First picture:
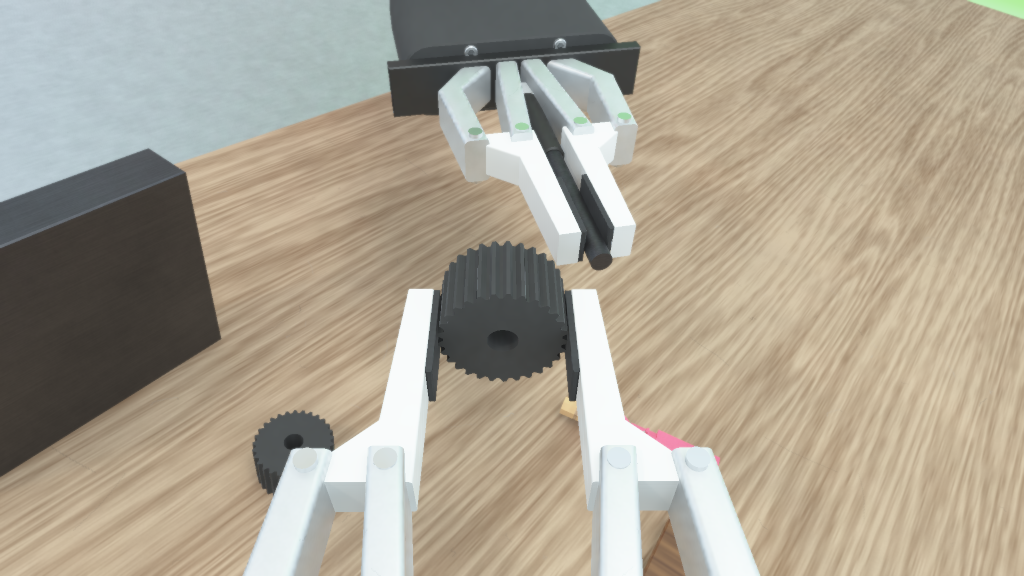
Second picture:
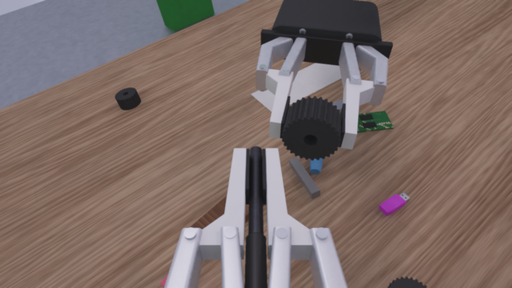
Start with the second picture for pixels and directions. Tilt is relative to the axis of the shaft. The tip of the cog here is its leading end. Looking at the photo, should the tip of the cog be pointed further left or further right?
It should be pointed further right.
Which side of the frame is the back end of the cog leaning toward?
Right
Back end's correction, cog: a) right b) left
b
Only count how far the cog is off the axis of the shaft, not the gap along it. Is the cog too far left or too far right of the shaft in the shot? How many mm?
Right, 29.0 mm
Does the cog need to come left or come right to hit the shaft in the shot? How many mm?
Left, 29.0 mm
